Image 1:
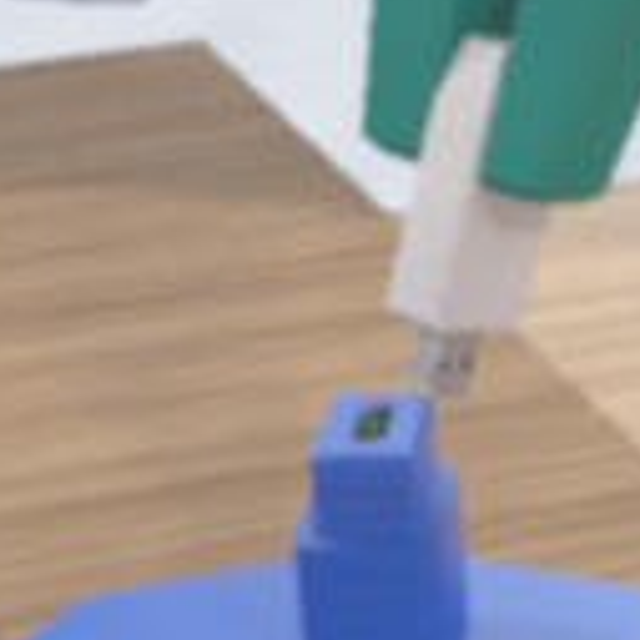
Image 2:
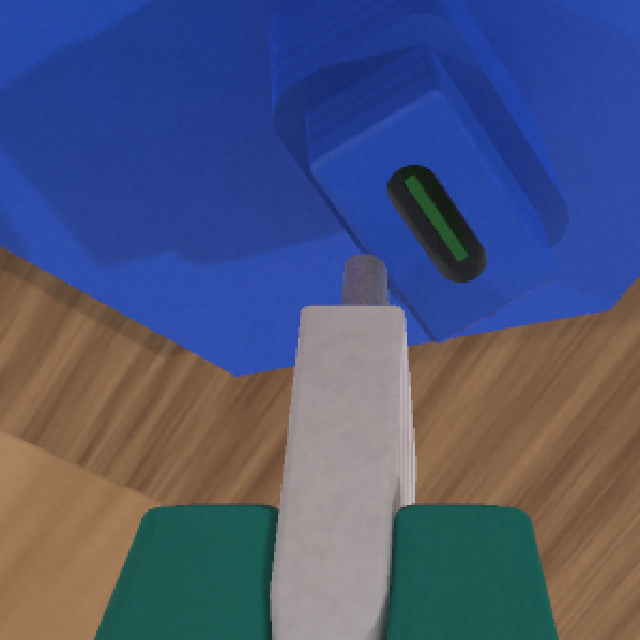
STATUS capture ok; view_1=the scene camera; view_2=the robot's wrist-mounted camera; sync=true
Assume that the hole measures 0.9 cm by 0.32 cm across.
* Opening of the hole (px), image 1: (372, 423)
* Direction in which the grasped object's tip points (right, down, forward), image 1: [-0.25, 0.95, 0.19]
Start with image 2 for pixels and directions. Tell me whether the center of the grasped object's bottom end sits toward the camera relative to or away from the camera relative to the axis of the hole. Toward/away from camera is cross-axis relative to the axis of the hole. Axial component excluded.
Away
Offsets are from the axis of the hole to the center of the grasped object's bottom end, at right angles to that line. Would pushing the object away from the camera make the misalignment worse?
Yes
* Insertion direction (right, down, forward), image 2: [-0.14, -0.54, 0.83]
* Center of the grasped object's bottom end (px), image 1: (435, 395)
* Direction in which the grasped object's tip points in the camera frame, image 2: [0.00, -0.77, 0.63]
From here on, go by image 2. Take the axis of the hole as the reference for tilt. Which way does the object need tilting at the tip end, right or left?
Left
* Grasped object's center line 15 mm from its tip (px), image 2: (353, 494)
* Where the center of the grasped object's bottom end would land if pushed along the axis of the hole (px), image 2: (366, 281)
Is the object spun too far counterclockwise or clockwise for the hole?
Clockwise
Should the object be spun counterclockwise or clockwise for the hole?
Counterclockwise
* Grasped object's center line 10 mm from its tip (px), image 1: (461, 289)
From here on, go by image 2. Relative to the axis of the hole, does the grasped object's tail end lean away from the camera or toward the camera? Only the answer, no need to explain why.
Away
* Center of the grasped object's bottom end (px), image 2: (368, 299)
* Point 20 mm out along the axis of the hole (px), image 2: (476, 394)
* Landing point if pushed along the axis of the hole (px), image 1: (437, 419)
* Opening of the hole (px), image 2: (437, 225)
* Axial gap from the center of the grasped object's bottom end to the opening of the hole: 2.3 mm
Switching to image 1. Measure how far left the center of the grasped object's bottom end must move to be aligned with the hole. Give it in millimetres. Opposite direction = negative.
5.8
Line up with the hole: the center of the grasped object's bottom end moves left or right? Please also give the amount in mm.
5.8 mm left
